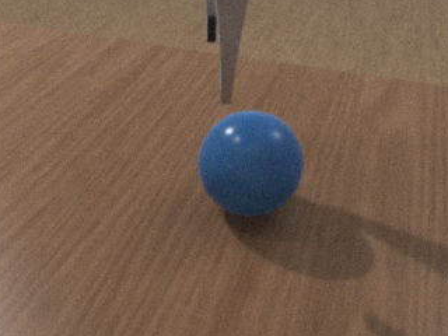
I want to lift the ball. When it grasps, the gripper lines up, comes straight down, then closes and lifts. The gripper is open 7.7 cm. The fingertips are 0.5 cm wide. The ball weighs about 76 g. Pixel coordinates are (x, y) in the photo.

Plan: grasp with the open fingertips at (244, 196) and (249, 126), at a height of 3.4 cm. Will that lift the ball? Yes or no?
Yes
